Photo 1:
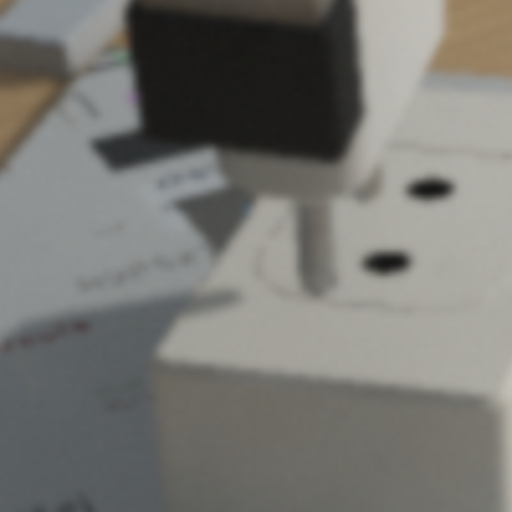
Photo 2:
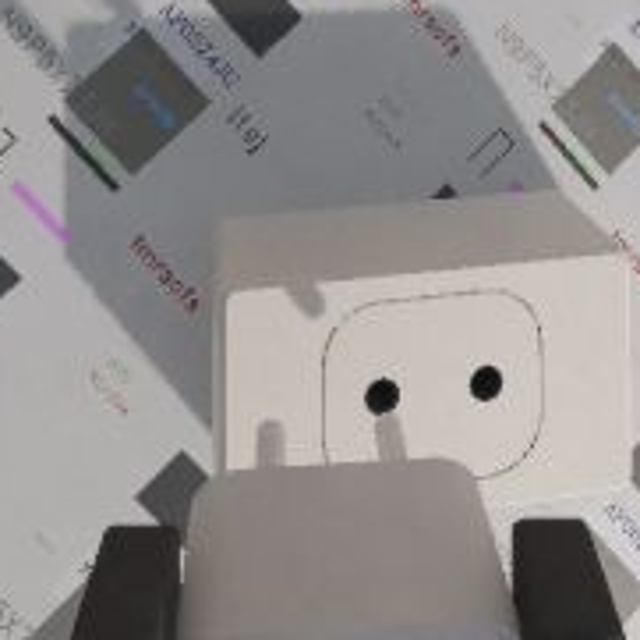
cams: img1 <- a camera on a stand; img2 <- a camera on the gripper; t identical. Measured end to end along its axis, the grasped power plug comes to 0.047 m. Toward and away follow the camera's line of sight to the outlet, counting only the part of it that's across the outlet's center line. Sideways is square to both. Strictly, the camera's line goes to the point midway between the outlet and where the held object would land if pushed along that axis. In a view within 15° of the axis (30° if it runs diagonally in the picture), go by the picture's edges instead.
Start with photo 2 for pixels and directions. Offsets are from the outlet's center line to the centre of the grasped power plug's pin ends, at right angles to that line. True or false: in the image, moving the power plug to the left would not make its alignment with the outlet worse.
False

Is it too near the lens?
Yes

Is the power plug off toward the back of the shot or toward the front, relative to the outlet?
Toward the front

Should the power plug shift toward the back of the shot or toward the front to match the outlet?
Toward the back

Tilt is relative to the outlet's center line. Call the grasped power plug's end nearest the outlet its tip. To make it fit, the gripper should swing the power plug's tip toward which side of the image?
Left

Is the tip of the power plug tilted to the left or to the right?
The tip is tilted to the right.
